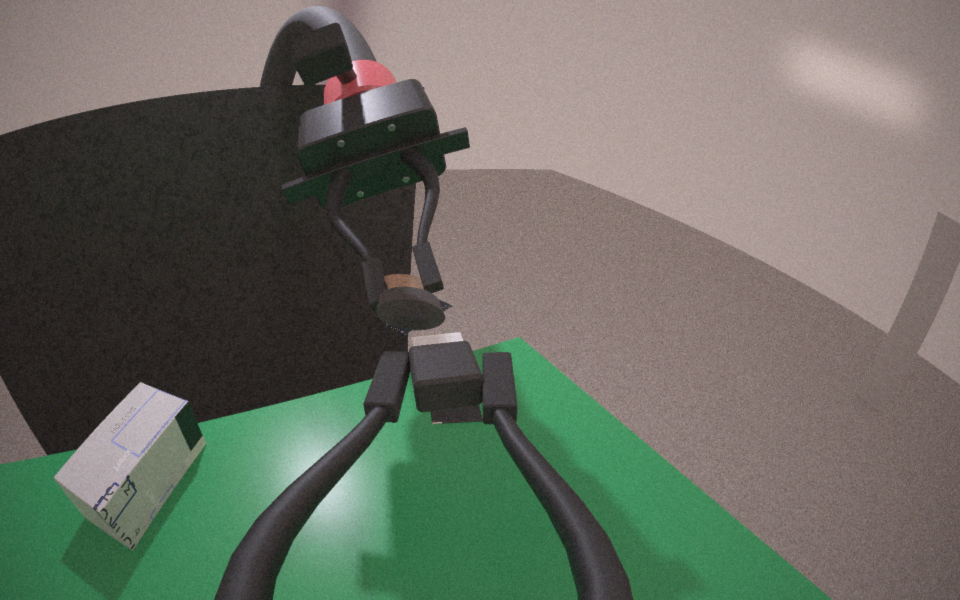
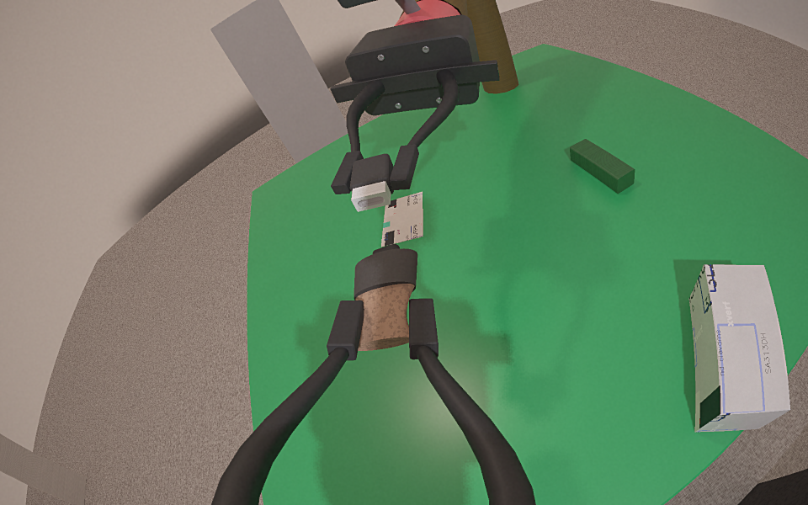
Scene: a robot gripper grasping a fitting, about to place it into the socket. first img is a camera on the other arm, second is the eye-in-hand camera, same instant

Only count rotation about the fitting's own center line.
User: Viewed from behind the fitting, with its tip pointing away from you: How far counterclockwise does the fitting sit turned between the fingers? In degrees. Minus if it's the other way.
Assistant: 26

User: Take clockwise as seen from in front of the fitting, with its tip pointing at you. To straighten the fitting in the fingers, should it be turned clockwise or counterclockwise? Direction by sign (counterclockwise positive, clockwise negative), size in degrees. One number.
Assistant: 26

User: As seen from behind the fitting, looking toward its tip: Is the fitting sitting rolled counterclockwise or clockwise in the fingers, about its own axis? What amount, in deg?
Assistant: 26° counterclockwise
